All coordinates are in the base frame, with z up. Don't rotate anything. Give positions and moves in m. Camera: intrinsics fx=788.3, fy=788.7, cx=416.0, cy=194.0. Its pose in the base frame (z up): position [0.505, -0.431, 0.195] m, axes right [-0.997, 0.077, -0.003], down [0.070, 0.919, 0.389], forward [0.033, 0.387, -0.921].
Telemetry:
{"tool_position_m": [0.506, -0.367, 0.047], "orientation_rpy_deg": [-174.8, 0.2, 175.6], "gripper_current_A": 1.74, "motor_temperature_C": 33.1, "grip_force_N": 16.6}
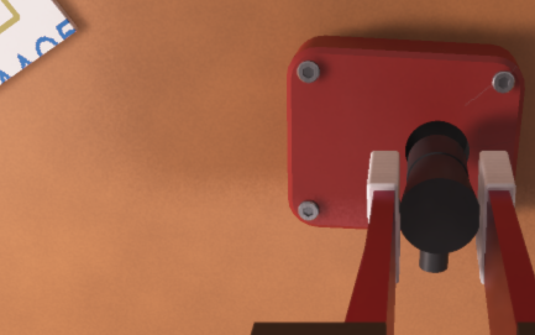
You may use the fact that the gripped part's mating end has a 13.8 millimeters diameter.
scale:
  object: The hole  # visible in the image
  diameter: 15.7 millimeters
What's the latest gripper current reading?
1.74 A

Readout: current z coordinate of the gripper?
0.047 m

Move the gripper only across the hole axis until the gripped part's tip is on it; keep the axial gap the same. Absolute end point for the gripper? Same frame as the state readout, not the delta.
[0.506, -0.367, 0.047]
